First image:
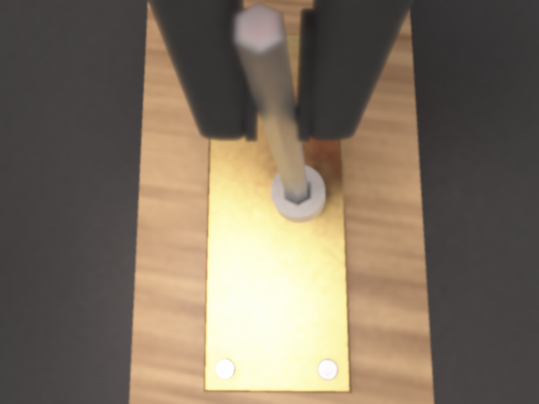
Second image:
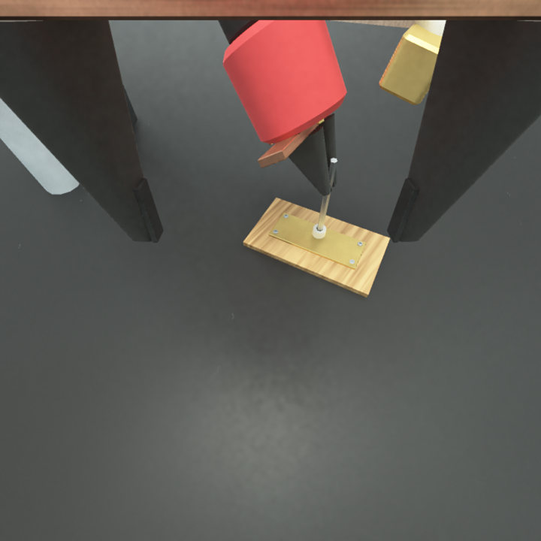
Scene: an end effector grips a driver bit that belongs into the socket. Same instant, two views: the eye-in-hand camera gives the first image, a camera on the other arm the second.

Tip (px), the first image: (297, 191)
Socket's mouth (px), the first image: (297, 190)
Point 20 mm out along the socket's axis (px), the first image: (292, 169)
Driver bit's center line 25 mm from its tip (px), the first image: (290, 163)
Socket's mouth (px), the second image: (319, 228)
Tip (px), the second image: (319, 228)
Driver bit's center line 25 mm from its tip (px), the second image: (323, 210)
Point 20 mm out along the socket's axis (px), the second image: (322, 214)
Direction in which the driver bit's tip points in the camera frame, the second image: [0.02, 0.54, 0.84]
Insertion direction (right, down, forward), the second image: [0.01, 0.54, 0.84]
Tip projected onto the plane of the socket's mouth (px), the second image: (319, 228)
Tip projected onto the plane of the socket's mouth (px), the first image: (297, 191)
